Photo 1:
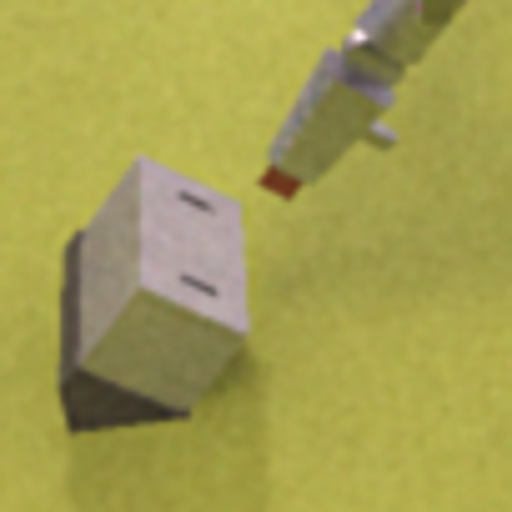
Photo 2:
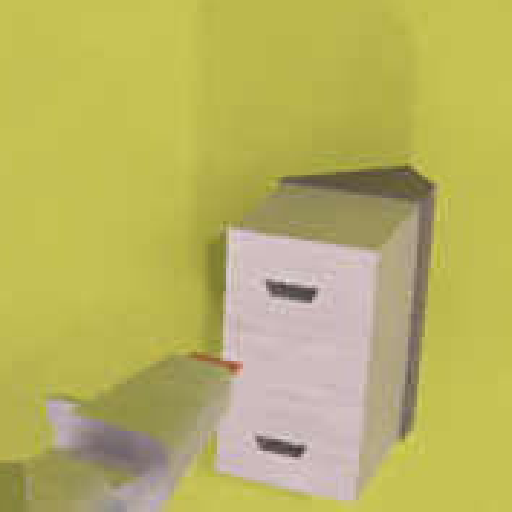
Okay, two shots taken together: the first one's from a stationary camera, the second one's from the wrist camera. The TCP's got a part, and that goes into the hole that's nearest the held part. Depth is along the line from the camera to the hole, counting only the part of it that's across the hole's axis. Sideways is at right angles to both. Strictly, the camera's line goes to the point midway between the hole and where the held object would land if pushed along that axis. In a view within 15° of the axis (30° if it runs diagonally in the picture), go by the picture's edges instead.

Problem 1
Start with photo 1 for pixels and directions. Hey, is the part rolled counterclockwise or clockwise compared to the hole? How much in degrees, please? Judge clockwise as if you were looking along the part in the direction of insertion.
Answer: 0°

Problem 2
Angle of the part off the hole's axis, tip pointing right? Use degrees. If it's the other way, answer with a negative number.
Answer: 0

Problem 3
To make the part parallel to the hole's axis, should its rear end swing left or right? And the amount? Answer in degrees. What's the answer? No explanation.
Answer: 0°
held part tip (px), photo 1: (272, 190)
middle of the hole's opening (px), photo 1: (199, 285)
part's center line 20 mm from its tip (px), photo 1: (328, 118)
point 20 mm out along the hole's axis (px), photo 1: (252, 216)
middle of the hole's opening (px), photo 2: (290, 291)
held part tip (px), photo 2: (218, 362)
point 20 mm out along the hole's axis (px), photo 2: (239, 342)
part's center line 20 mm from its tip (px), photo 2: (151, 424)
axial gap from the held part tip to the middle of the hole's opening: 27.4 mm
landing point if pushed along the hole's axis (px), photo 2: (290, 291)
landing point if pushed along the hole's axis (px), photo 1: (199, 285)
